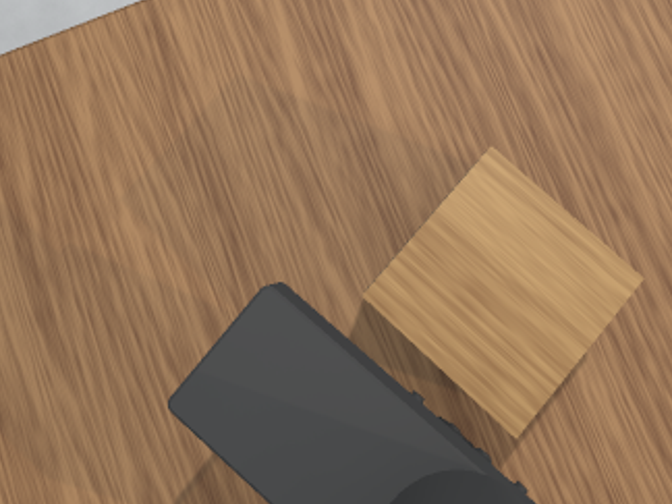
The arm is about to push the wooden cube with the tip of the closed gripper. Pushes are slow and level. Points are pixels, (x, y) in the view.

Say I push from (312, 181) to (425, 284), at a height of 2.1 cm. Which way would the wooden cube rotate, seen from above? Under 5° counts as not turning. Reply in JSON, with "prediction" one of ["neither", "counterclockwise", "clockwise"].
{"prediction": "counterclockwise"}
